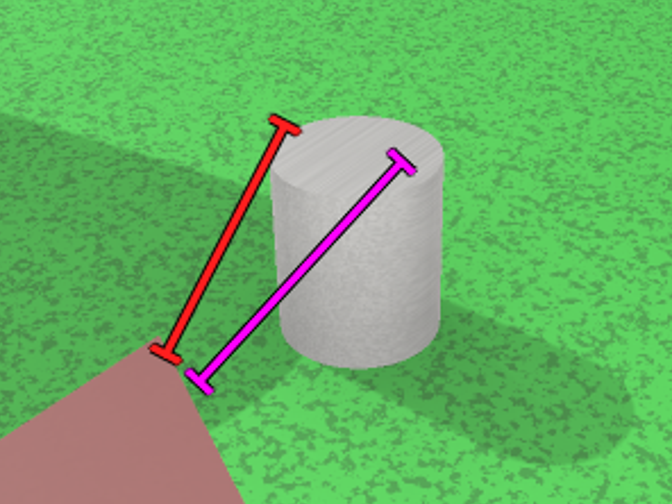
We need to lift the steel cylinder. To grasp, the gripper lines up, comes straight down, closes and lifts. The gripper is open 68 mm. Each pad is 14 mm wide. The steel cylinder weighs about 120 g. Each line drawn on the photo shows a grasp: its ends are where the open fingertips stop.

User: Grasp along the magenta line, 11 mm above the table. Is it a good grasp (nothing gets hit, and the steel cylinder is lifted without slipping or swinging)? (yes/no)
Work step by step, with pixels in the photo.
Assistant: Open fingertips: [199, 381] and [401, 161]
Way in: clear.
The fingers overlap it by 18 mm from their tips.
Width at the pads: 24 mm
Once gripped, the pads press on it head-on.
Weight: about 120 g
Center of mass: [358, 240], 7 mm horizontally from the middle of where it's gripped
The pads can hold that.
Answer: yes
